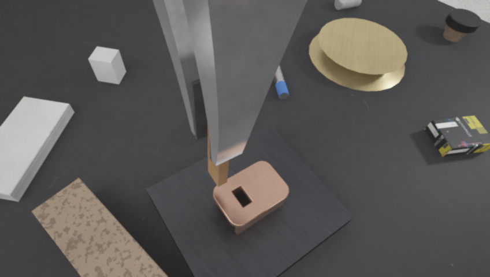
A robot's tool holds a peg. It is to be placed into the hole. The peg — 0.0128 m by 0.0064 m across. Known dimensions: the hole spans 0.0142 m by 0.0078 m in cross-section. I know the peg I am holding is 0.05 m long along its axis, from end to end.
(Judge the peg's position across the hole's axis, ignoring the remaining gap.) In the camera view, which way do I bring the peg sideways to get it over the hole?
To the right
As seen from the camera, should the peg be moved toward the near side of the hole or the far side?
near
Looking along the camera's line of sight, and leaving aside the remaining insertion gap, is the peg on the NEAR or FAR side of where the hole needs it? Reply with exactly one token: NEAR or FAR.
FAR
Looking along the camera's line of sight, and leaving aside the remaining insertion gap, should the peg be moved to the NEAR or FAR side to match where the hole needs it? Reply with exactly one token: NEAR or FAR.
NEAR
